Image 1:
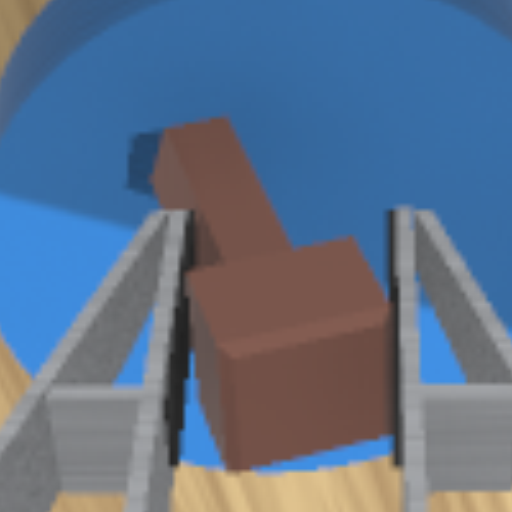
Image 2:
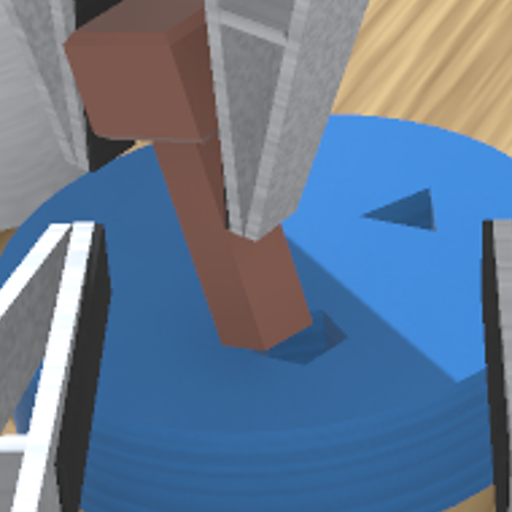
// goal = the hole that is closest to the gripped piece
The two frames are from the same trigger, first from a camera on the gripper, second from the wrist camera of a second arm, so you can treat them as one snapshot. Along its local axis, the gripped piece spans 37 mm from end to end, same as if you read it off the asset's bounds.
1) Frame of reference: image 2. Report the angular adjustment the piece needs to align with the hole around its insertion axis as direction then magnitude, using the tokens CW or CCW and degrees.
CCW 9
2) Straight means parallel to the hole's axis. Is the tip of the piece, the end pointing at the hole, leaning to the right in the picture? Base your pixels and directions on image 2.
Yes
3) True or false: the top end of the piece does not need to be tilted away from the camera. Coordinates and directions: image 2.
True
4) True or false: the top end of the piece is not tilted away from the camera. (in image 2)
False
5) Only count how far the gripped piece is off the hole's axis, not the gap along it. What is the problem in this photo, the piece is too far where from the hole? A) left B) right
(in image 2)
A
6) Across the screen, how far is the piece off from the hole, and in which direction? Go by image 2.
3.0 mm to the left
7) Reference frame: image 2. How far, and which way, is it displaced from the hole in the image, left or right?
3.0 mm left
